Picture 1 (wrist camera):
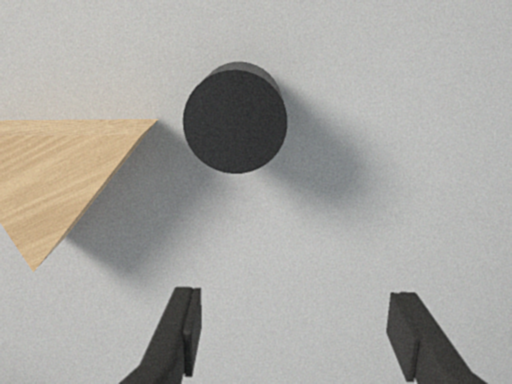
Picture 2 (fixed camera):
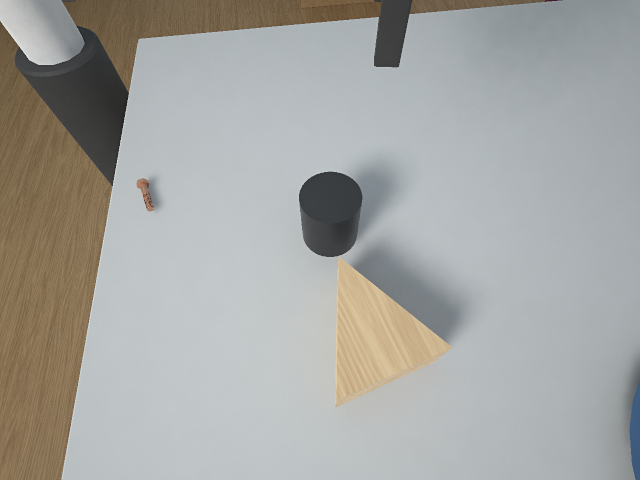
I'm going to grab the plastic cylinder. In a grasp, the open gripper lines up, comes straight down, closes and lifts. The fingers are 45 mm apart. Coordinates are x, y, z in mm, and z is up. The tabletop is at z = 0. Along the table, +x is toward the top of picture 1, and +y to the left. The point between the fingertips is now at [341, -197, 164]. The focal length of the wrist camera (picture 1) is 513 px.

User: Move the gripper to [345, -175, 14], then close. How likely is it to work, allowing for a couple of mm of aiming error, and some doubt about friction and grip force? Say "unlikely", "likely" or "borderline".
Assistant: unlikely
